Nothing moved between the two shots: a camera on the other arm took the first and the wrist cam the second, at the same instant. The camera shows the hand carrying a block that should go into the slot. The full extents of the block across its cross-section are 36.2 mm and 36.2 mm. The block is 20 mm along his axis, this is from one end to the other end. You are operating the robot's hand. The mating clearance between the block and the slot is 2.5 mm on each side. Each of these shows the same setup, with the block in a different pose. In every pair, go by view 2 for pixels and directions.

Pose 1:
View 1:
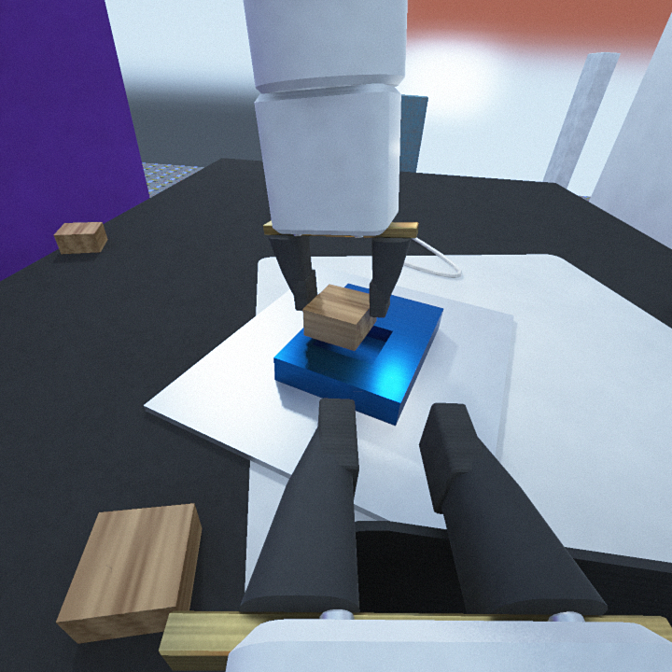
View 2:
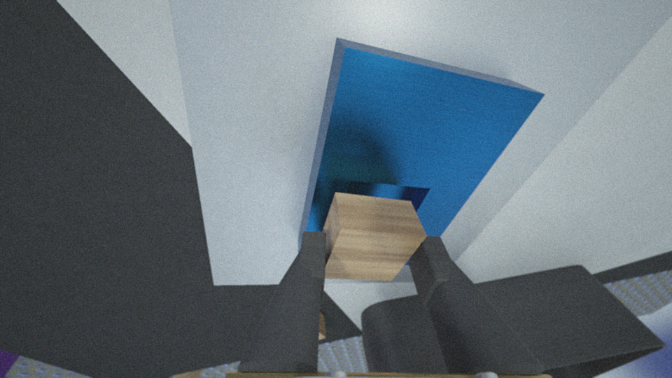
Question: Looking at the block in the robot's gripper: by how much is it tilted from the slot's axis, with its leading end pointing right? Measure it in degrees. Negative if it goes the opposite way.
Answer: 3
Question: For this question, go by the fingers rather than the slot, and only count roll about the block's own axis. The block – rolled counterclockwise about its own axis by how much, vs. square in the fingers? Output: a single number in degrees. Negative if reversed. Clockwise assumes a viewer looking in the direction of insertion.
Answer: -10
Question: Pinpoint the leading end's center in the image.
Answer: (361, 223)
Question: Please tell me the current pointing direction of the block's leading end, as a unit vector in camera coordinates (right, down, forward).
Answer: [-0.10, -0.67, 0.73]

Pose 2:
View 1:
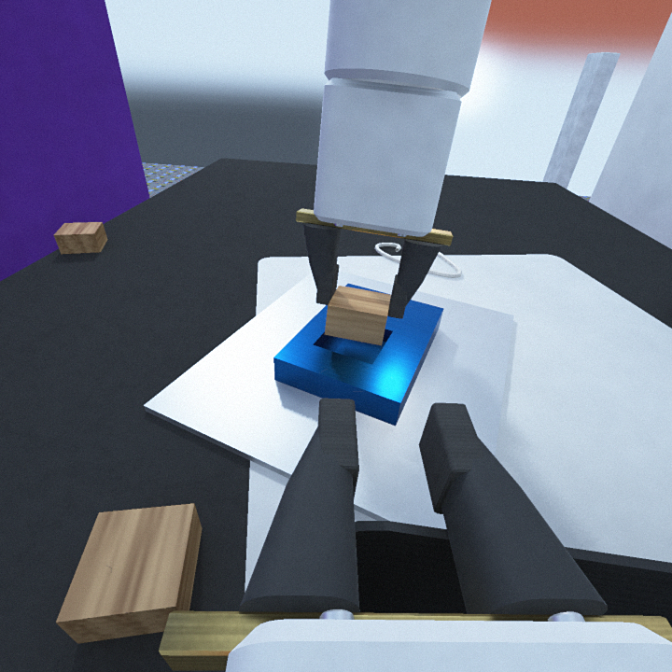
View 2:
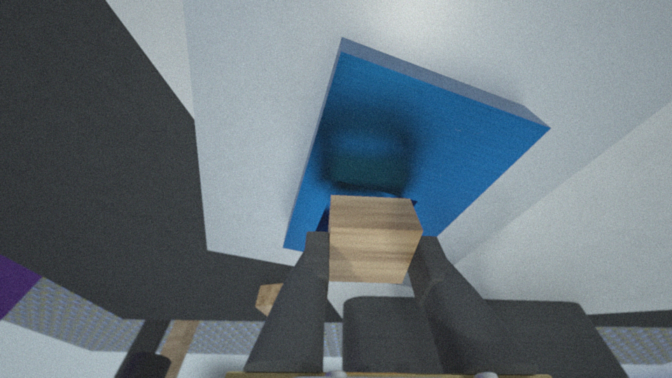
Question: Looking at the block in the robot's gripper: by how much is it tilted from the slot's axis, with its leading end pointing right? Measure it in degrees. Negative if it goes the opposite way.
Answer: -3
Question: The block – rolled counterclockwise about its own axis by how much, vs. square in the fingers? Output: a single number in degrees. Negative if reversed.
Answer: 0
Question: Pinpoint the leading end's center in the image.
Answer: (365, 225)
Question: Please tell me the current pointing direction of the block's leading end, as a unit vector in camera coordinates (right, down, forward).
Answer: [-0.01, -0.60, 0.80]
